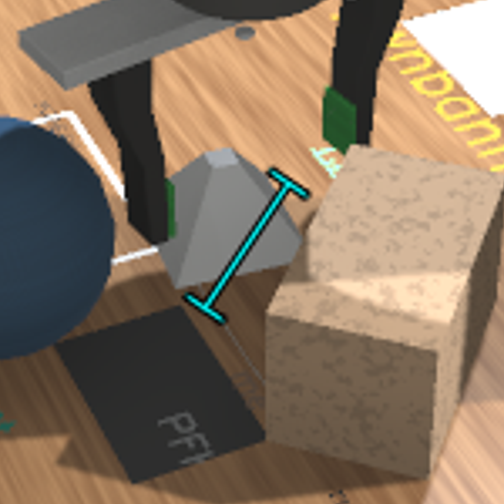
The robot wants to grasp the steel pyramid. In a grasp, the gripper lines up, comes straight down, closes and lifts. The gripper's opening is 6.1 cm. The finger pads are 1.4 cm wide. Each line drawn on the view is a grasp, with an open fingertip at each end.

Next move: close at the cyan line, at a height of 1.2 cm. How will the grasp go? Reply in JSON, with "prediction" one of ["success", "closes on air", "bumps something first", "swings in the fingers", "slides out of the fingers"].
{"prediction": "slides out of the fingers"}
